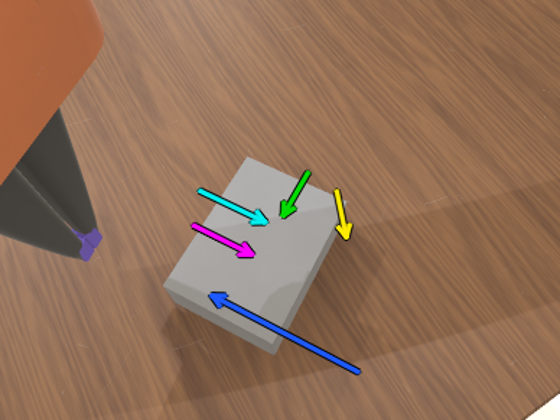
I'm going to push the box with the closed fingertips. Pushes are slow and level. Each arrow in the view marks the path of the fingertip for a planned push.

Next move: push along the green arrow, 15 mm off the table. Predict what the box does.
It slides along with almost no turn.
